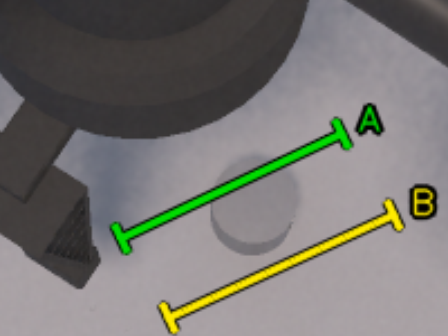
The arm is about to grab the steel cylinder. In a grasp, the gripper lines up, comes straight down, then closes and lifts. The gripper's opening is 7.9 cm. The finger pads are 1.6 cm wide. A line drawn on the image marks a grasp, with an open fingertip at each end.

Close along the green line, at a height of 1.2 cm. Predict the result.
It's held firmly, and lifts cleanly.
